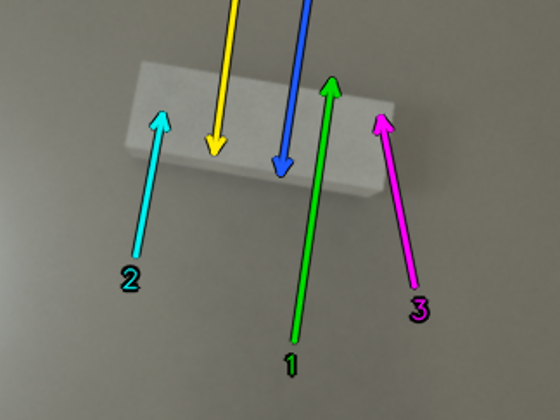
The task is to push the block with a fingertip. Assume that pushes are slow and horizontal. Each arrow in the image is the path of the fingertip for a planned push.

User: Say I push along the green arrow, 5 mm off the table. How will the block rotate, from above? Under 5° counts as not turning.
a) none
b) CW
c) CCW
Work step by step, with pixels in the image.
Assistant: The push goes from (294, 340) to (332, 80).
In the image, it goes mostly up.
The center of mass is at (258, 131).
The push's line passes right of the center of mass.
Pushing up, right of the center of mass, turns it counterclockwise.
Answer: c
